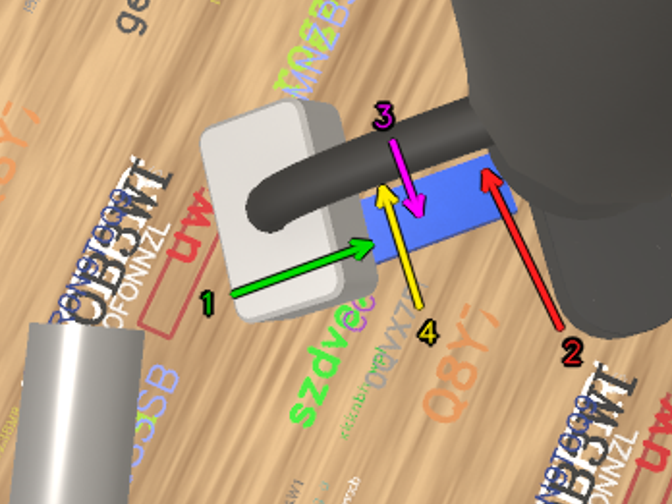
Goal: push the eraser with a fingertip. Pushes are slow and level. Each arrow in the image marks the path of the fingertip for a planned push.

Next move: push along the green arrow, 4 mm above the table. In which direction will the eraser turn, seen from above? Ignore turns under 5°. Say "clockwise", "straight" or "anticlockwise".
straight
